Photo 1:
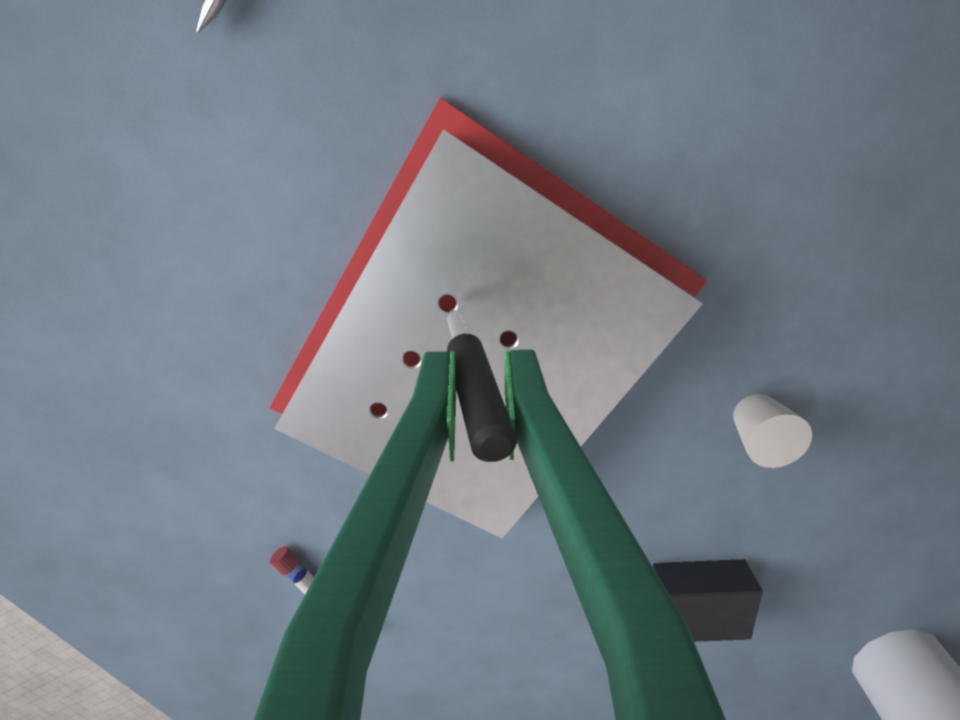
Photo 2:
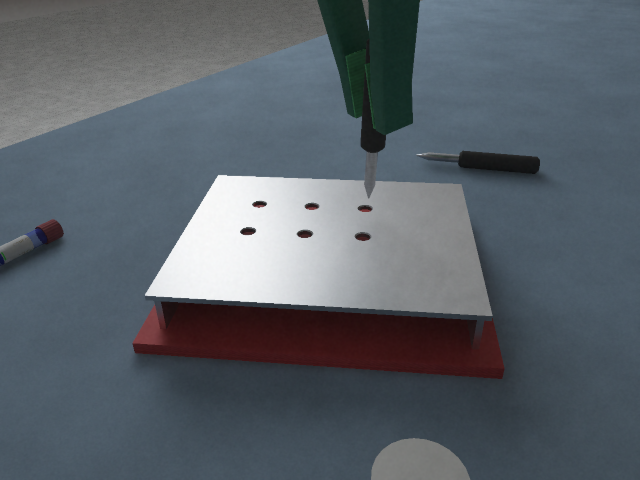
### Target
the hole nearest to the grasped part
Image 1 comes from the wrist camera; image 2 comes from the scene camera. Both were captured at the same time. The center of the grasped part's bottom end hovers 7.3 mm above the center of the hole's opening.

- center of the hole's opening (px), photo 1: x=447, y=304
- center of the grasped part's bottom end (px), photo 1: x=452, y=309
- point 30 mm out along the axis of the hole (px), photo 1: x=444, y=334
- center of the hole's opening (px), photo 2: x=365, y=208
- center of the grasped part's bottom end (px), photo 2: x=368, y=197
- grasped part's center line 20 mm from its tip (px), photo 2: x=371, y=166
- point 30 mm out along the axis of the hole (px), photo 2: x=367, y=157
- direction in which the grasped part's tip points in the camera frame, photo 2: [0.00, 0.75, 0.67]
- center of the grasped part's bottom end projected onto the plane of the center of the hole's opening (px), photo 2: x=368, y=209
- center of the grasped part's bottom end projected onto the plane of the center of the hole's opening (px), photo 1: x=452, y=302
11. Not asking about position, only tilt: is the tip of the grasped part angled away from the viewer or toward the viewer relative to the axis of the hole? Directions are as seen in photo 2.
away
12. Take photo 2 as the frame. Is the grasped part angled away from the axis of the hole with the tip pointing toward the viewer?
no
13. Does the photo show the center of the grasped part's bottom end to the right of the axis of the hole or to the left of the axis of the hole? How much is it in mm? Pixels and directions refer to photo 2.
1.5 mm right
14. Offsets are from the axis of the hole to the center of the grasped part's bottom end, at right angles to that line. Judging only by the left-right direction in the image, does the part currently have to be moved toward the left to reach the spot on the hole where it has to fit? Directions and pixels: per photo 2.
Yes
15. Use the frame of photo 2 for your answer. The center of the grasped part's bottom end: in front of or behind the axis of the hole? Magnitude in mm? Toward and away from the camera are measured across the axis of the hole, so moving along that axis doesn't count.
1.6 mm in front
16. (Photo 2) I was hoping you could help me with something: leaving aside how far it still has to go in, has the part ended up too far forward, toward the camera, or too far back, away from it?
forward
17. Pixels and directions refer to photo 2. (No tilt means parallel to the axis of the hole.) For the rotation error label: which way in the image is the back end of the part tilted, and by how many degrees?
Right, 1.8°
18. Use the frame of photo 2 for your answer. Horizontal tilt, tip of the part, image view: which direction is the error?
Left
